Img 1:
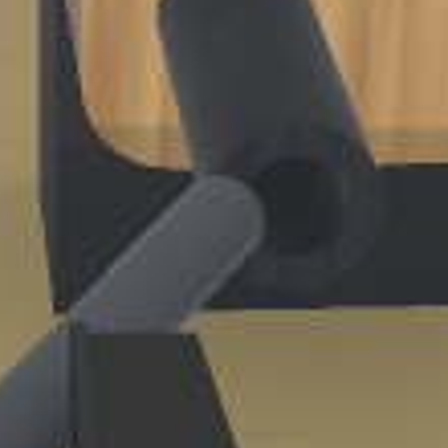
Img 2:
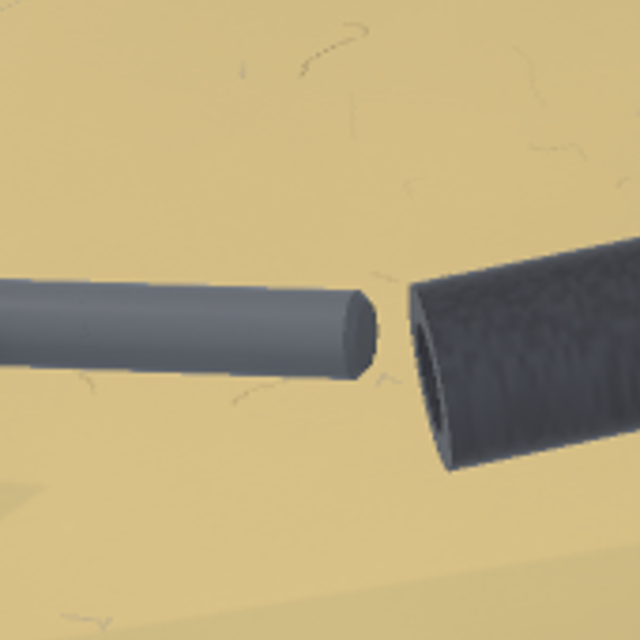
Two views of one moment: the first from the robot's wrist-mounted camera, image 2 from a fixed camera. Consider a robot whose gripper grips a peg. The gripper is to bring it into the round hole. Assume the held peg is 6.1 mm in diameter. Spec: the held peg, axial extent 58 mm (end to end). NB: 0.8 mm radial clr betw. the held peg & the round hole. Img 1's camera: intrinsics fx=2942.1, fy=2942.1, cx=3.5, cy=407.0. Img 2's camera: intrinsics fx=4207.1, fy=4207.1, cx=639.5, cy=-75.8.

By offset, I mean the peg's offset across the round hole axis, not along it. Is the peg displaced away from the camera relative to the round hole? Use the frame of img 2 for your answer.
Yes

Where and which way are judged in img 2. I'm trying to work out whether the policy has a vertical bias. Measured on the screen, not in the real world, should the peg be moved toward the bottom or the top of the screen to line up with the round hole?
Bottom

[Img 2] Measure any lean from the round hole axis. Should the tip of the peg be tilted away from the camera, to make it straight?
Yes

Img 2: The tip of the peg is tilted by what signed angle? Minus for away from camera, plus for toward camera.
+24°

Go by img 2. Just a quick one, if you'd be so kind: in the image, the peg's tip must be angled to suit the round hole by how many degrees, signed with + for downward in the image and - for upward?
-13°

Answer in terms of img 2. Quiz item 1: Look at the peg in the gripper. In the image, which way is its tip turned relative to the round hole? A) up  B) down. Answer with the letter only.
B
